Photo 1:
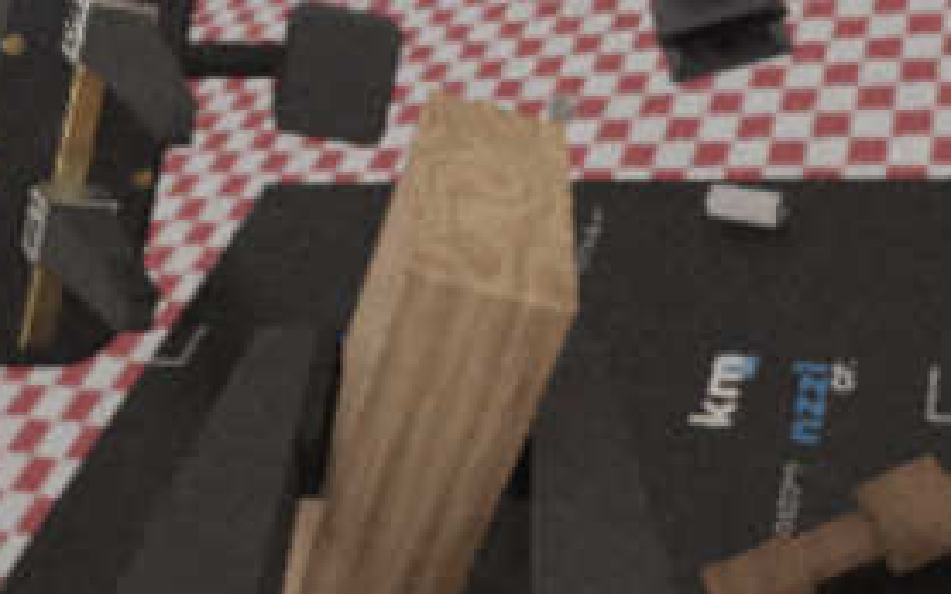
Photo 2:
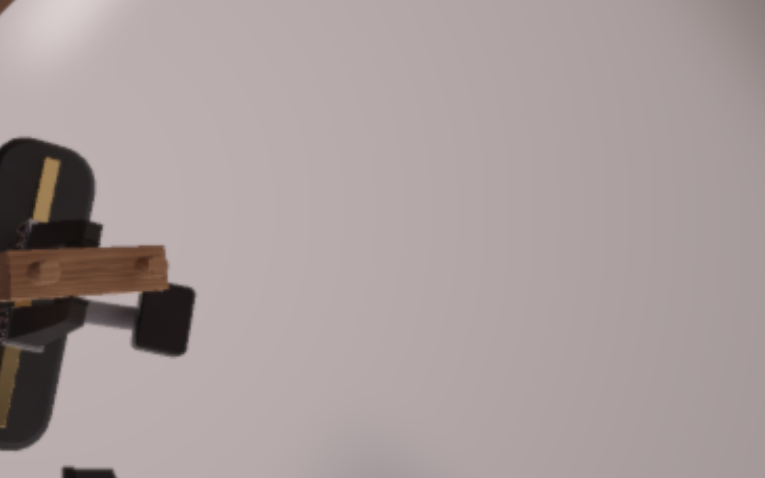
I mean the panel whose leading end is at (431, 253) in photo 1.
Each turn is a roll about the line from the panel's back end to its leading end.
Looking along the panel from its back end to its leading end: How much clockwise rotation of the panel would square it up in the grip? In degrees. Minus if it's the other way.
-17

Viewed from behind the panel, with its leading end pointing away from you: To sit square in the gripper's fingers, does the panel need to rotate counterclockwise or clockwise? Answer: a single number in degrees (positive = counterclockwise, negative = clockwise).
17
